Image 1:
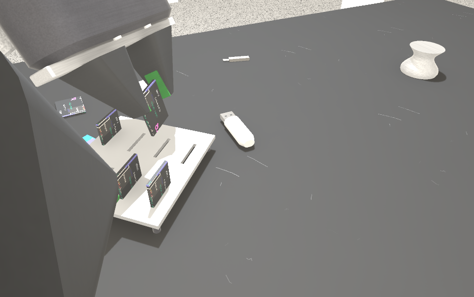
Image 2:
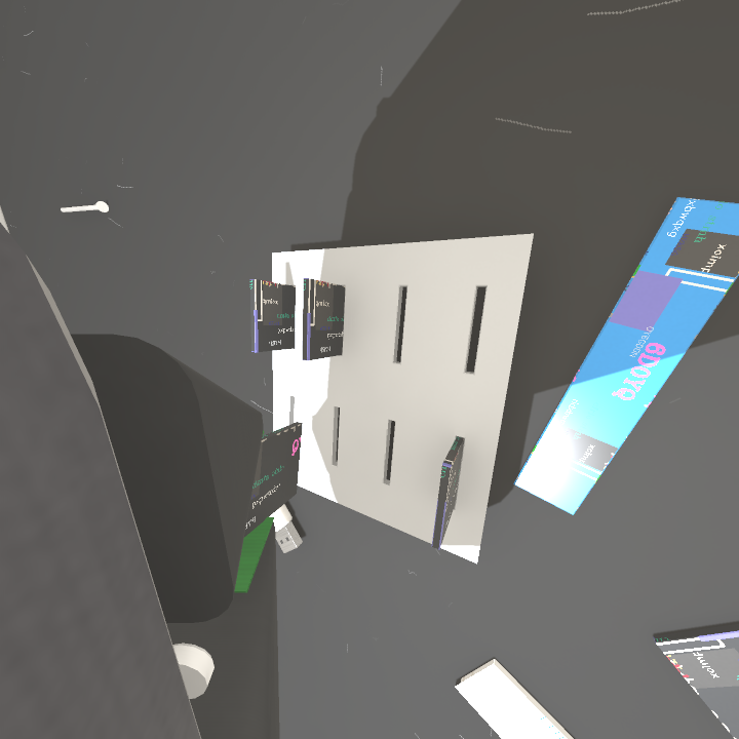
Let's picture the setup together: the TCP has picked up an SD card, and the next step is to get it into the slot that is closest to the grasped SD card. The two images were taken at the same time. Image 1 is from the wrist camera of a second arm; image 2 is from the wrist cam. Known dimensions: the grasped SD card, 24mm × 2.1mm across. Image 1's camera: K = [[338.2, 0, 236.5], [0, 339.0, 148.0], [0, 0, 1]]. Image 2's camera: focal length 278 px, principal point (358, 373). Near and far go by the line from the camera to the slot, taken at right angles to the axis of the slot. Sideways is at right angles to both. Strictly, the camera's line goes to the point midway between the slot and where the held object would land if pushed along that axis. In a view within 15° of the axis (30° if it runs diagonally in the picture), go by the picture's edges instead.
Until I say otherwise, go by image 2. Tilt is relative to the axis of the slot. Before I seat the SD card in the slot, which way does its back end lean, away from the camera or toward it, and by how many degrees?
Toward the camera, by 10.3 degrees.
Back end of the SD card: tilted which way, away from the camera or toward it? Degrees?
Toward the camera, 10.3°
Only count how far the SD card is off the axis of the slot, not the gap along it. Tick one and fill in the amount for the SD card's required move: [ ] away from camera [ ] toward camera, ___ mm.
Toward camera, 1.0 mm
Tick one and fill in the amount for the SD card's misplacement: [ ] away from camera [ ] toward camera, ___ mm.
Away from camera, 1.0 mm
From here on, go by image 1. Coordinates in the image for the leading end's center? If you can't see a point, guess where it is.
(160, 125)
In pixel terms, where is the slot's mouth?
(162, 147)
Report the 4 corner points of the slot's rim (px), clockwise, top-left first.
(167, 138), (170, 138), (156, 157), (152, 156)
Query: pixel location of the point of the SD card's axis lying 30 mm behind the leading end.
(146, 91)
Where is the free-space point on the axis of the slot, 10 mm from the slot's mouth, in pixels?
(160, 136)
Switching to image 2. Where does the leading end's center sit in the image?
(297, 457)
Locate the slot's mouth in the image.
(335, 437)
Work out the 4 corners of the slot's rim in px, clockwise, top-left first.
(333, 406), (339, 407), (336, 466), (331, 464)
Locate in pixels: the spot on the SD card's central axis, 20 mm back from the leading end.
(254, 484)
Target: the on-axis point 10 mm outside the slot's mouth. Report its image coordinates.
(319, 446)
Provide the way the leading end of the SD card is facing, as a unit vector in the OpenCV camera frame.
[0.35, -0.06, 0.94]
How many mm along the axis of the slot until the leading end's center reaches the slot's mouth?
20.5 mm
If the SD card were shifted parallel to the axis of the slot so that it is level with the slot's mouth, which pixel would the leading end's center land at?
(332, 436)
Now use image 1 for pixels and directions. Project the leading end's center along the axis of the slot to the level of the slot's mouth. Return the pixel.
(163, 147)
